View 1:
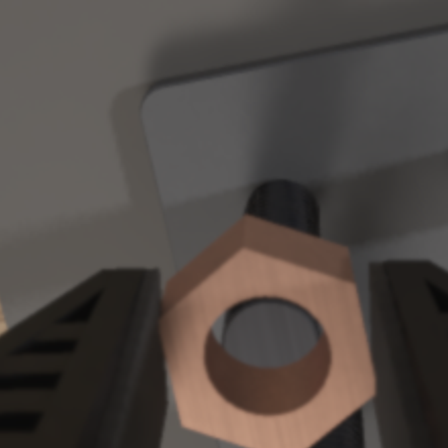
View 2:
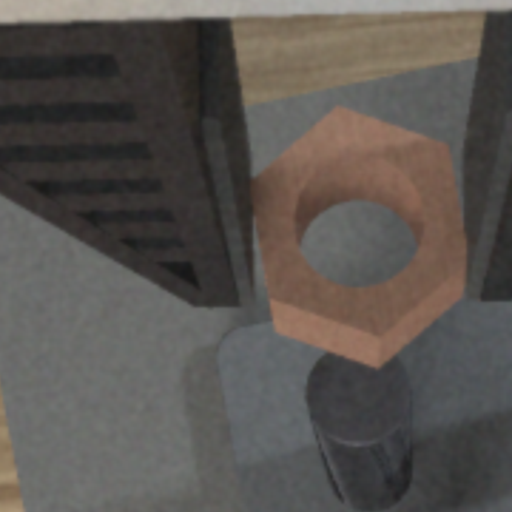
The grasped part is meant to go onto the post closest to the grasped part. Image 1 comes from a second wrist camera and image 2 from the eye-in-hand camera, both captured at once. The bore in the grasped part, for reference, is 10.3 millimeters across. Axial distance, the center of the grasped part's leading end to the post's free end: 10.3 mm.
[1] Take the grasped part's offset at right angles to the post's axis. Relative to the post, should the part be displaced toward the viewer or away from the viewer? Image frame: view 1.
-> Away from the viewer
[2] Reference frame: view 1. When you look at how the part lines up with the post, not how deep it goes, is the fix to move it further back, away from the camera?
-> Yes
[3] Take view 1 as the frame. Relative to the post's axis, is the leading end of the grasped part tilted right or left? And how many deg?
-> 2° left
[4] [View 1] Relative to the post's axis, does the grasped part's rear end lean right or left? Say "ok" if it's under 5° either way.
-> ok
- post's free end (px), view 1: [270, 346]
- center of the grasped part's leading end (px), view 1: [267, 312]
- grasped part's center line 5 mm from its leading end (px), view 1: [267, 337]
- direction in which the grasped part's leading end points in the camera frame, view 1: [0.06, -0.17, 0.98]
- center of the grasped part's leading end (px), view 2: [358, 261]
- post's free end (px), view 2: [358, 392]
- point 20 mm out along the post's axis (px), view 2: [349, 328]
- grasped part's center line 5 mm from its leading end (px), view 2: [358, 238]
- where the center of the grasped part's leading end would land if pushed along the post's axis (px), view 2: [362, 300]
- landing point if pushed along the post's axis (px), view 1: [272, 265]
